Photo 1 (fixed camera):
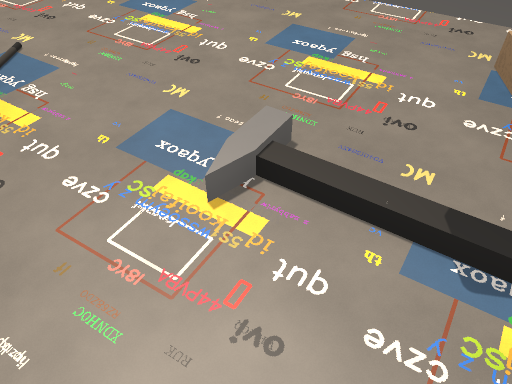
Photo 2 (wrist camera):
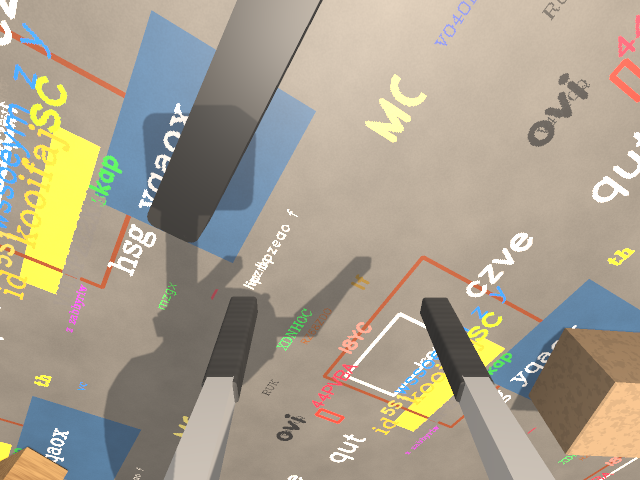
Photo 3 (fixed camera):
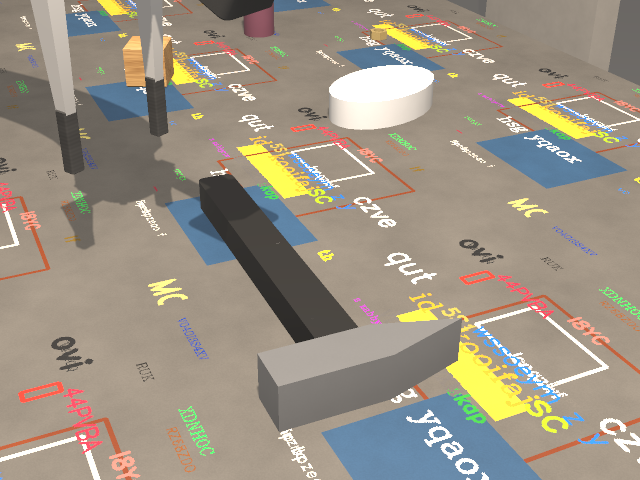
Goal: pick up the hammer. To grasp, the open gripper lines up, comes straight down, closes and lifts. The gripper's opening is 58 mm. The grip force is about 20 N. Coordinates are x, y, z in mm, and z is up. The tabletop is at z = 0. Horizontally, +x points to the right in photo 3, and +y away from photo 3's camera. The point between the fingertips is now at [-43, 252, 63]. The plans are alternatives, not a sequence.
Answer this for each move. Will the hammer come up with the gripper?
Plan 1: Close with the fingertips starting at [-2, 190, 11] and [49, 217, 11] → No.
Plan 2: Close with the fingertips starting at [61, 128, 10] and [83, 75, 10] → Yes.
